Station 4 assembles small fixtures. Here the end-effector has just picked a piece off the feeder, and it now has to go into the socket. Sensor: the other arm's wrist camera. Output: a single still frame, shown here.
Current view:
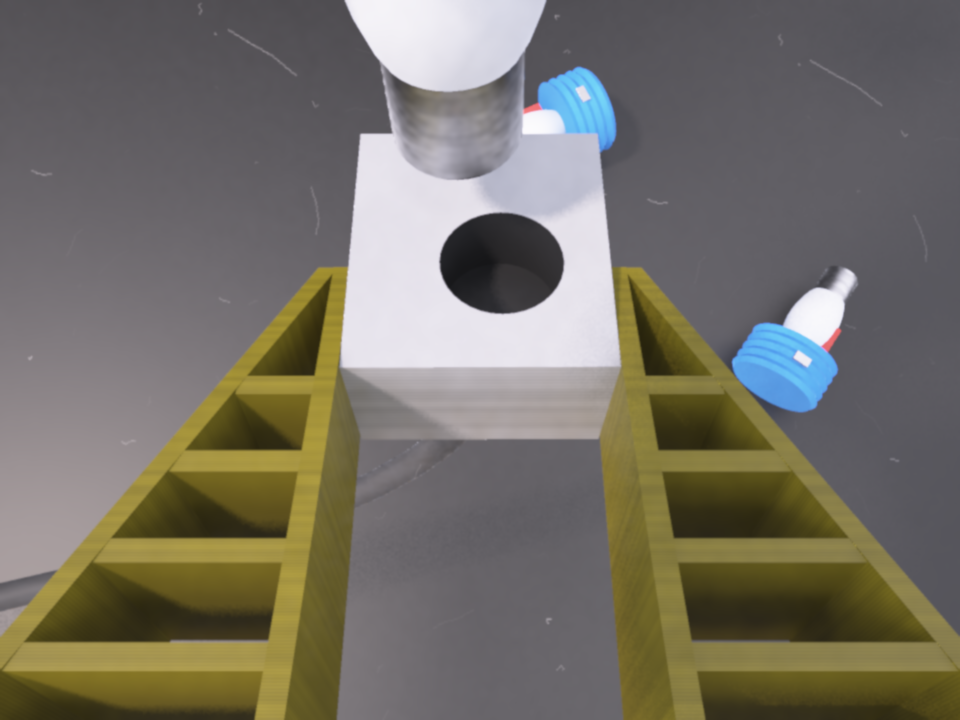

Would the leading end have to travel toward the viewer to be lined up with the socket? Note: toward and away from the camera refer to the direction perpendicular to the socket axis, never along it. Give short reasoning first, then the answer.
Leading end at (458, 132), socket at (501, 261)
Gap along the axis ≈ 11.1 mm
Pushed straight in, it lands at (460, 213)
Its miss has a component of 47.4 px away from the viewer
Scale that way ≈ 8.09 px/mm
Offset = 47.4 / 8.09 = 5.9 mm
Final answer: Yes
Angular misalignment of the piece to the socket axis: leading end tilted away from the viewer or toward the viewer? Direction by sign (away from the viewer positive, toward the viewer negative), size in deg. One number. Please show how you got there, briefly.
If it were straight, the piece would be seen about 45° from end-on
It's seen about 45° from end-on
Its rear end leans 45 - 45 = 0°
Final answer: 0
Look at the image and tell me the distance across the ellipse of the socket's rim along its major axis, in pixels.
125
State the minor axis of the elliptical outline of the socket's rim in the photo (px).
101
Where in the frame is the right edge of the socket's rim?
(564, 261)
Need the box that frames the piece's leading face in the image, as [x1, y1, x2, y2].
[397, 89, 519, 179]
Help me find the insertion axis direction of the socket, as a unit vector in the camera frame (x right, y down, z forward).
[0.00, 0.49, 0.87]
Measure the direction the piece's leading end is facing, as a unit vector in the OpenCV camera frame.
[0.03, 0.48, 0.87]
